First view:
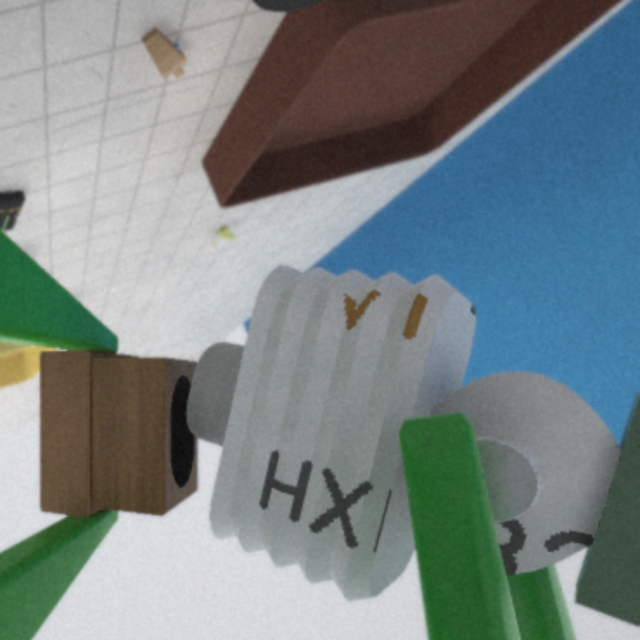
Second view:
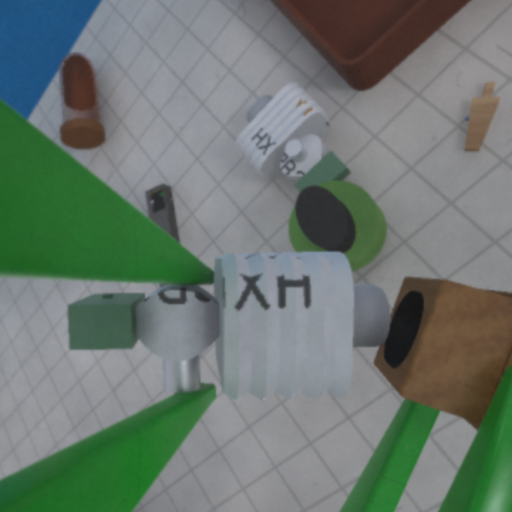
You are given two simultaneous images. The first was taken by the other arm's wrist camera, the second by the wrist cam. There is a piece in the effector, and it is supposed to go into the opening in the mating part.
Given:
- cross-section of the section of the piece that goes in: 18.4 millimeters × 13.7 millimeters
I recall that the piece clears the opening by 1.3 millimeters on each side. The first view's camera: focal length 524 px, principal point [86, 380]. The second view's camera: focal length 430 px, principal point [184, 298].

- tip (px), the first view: [209, 390]
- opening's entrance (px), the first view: [183, 431]
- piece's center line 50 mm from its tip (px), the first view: [569, 484]
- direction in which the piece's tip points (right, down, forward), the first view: [-0.70, -0.21, 0.68]
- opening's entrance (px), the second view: [402, 328]
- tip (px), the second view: [373, 314]
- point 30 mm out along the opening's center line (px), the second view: [262, 285]
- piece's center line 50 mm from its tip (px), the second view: [153, 317]
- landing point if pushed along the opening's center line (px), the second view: [394, 320]
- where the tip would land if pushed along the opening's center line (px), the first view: [184, 389]
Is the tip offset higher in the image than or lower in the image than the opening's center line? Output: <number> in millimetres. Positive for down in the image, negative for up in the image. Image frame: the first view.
-8
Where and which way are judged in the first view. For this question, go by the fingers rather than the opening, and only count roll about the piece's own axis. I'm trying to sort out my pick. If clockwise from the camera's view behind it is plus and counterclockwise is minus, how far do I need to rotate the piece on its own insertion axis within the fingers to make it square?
-6°
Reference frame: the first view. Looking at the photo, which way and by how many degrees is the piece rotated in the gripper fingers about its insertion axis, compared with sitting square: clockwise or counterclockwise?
clockwise, 6°
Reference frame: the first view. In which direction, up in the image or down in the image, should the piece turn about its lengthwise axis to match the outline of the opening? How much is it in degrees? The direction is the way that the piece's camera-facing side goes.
0°
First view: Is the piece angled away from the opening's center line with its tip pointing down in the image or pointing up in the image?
up
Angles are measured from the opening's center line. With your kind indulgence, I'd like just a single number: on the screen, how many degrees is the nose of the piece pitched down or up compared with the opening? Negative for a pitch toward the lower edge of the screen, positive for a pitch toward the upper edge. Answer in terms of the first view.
+13°
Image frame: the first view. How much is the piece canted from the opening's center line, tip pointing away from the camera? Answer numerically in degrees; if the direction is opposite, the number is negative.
17
